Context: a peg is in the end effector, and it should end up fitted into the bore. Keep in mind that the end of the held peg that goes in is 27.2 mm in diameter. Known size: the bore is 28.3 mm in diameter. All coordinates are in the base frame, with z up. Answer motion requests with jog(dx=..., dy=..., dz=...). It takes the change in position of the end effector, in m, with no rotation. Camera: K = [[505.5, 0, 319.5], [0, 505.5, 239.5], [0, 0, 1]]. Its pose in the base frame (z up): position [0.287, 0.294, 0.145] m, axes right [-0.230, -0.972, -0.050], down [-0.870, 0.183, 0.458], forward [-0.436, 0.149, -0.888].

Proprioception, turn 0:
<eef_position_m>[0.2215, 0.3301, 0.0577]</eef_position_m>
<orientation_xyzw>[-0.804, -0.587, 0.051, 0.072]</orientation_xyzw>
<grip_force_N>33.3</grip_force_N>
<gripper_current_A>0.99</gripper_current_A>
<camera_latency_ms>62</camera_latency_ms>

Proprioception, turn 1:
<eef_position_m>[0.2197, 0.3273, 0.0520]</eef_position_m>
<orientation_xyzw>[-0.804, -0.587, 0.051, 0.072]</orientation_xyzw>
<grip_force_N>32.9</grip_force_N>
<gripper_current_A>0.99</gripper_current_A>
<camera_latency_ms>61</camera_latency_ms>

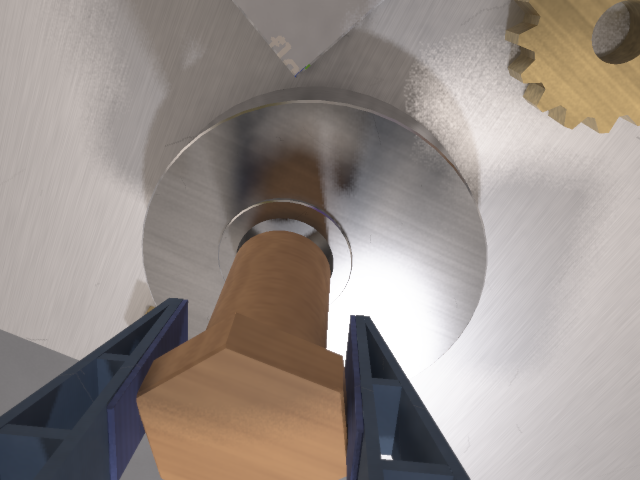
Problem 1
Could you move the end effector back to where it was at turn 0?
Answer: jog(dx=0.0018, dy=0.0028, dz=0.0057)
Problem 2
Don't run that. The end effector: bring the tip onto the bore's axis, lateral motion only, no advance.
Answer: jog(dx=0.0000, dy=-0.0001, dz=0.0000)
